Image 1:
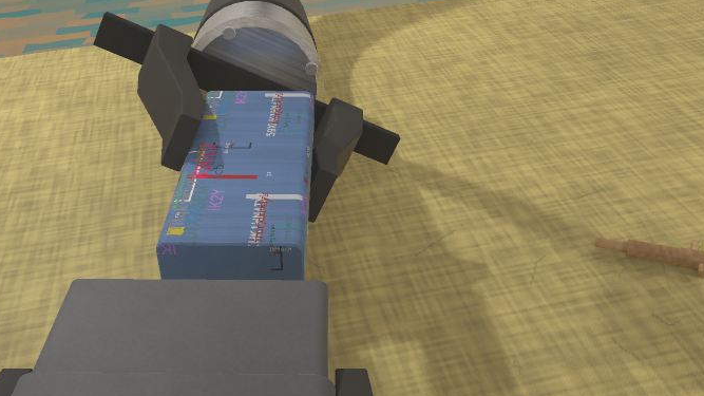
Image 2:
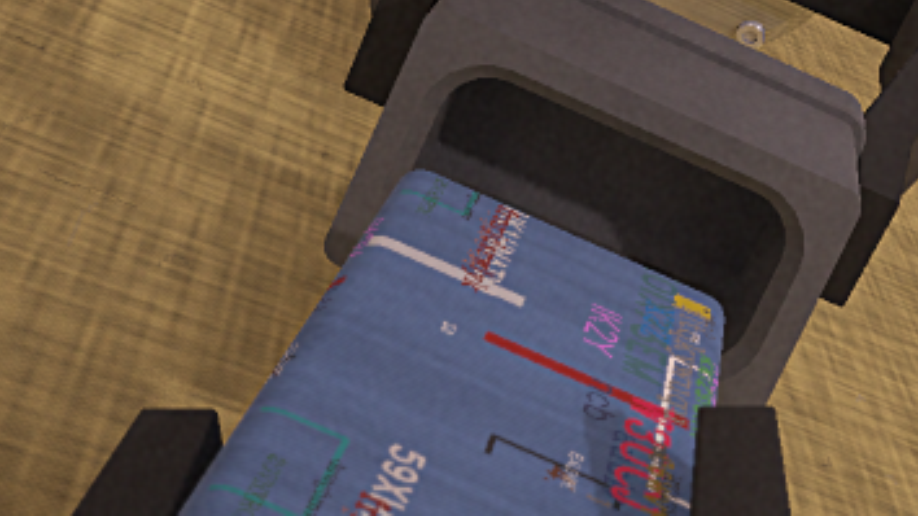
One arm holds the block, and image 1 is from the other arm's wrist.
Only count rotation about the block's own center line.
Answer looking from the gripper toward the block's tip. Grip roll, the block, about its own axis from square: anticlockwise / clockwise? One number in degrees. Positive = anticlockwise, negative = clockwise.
-26

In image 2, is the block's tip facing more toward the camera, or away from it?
Away

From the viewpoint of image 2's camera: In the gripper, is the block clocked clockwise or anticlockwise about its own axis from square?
Clockwise
